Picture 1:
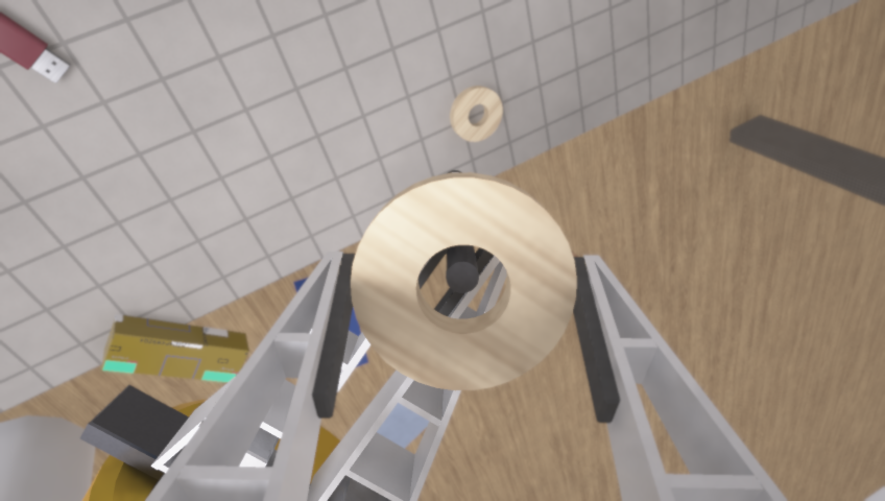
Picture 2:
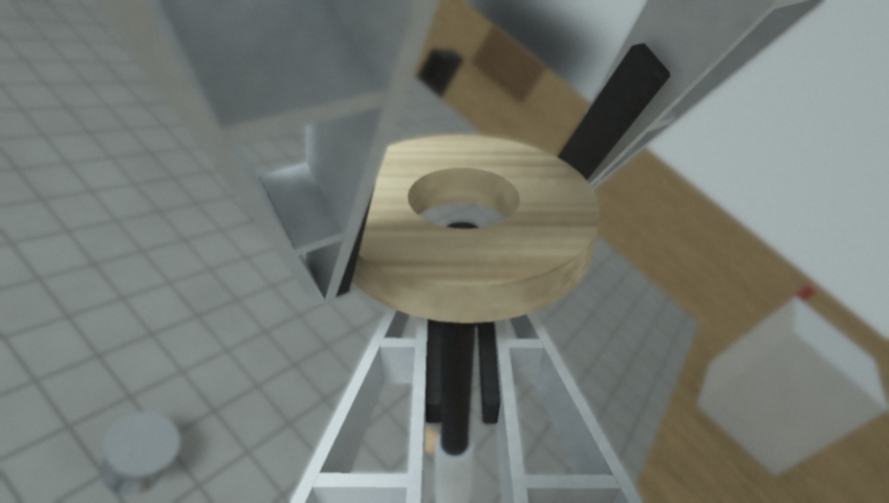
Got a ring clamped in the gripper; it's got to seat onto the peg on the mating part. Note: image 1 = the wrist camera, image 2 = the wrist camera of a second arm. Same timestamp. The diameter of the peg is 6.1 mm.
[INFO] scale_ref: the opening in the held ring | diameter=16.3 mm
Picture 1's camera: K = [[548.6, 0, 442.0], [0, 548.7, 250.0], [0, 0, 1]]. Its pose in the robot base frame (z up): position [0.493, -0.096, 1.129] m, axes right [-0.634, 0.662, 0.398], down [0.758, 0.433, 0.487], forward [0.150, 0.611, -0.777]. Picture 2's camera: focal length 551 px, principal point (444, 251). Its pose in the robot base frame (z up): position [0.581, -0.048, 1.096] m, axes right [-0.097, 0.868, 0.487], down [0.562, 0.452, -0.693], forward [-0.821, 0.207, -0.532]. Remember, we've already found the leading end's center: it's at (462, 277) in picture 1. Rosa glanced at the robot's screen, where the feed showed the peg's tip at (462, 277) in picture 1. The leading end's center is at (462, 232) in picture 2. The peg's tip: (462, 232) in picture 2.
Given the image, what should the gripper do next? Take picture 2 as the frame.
It's lined up and straight, so slide it straight on.
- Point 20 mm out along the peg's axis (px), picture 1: (465, 321)
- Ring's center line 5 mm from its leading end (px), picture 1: (463, 287)
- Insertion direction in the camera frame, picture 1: [0.01, -0.28, 0.96]
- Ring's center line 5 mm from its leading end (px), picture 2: (463, 204)
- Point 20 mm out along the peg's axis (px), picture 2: (466, 109)
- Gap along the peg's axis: 0.1 mm
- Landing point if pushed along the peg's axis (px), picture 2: (462, 232)
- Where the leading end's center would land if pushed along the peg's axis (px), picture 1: (462, 277)

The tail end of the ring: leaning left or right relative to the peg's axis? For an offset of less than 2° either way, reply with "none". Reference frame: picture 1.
none
